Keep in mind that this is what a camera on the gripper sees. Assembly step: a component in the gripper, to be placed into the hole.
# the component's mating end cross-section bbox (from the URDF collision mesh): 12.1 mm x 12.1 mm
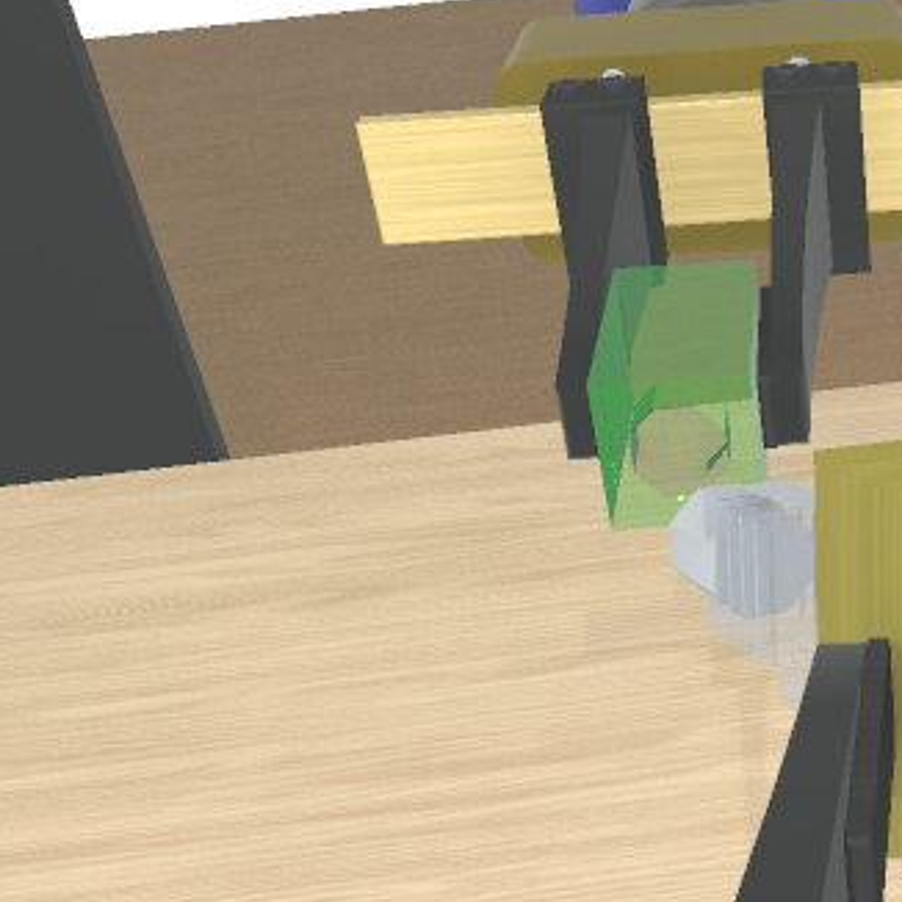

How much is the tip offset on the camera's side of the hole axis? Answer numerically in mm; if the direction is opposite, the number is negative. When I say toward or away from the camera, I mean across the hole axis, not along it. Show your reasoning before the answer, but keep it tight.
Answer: Tip at (717, 536), hole at (679, 454)
Gap along the axis ≈ 27.7 mm
Pushed straight in, it lands at (725, 431)
Its miss has a component of 27.5 px toward the camera
Scale that way ≈ 7.11 px/mm
Offset = 27.5 / 7.11 = 3.9 mm
=> +3.9

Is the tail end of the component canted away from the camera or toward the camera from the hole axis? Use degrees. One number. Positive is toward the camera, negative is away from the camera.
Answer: +17
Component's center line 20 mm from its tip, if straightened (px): (711, 627)
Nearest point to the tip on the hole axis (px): (666, 560)
